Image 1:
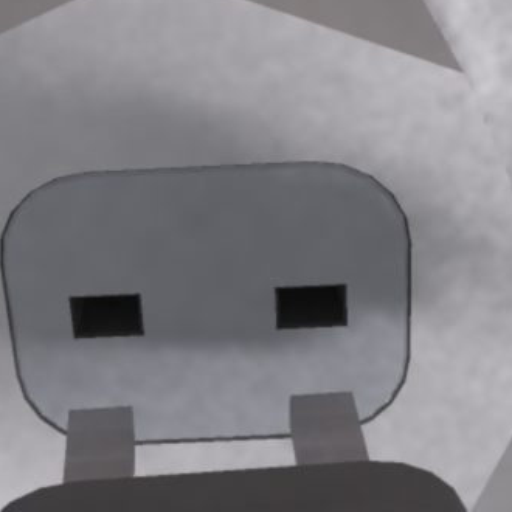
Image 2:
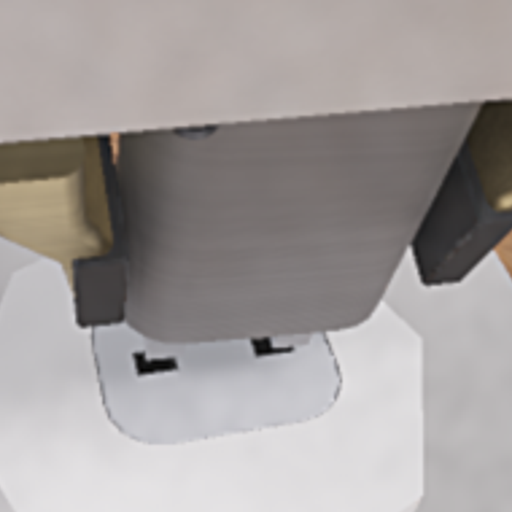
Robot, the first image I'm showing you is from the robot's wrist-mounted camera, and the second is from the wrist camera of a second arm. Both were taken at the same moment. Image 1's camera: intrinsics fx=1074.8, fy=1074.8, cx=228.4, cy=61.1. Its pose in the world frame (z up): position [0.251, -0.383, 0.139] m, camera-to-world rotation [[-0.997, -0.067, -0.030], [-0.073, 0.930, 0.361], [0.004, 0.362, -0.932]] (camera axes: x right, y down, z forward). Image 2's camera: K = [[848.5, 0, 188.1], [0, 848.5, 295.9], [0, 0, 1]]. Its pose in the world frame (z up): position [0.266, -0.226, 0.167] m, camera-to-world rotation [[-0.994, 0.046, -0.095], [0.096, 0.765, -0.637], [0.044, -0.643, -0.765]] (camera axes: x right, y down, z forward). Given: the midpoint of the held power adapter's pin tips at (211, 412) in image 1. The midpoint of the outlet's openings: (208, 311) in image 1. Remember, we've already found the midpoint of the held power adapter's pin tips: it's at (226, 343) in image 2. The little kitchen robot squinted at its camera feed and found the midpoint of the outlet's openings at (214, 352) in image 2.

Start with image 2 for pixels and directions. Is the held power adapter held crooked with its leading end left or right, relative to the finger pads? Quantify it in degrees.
left, 4.0 degrees

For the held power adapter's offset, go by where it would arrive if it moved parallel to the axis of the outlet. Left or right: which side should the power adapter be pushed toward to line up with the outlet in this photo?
left

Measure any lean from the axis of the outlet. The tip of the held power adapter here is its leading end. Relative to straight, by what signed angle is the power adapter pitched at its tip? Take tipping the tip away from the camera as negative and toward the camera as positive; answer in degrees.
-2.4°

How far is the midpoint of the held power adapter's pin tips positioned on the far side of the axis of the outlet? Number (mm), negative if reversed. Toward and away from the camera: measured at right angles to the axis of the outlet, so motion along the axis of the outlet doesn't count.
-5.1

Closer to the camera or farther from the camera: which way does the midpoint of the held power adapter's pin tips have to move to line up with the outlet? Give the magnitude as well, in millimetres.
farther, 5.1 mm

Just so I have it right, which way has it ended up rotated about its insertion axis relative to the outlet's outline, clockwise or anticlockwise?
Clockwise

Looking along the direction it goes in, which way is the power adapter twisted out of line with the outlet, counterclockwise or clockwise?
It's twisted 1.9° clockwise out of line.

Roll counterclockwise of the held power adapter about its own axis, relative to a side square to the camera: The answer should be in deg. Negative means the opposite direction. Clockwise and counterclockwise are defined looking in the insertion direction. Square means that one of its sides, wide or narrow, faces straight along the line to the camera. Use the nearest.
25.4

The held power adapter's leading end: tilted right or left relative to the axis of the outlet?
left

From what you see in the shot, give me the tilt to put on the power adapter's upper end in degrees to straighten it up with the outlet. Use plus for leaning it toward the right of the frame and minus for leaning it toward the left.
-5.0°
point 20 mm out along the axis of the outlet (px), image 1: (206, 440)
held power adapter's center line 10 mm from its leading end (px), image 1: (218, 489)
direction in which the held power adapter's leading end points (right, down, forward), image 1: [-0.08, -0.42, 0.90]
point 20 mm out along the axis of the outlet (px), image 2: (222, 280)
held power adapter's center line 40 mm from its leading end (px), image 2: (274, 177)
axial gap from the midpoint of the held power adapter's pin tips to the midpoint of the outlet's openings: 9.6 mm
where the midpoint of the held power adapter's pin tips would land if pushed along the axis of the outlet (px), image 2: (221, 376)
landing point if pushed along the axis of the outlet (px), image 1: (212, 353)

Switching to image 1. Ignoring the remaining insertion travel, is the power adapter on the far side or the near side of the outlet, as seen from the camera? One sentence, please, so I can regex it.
It is on the far side.
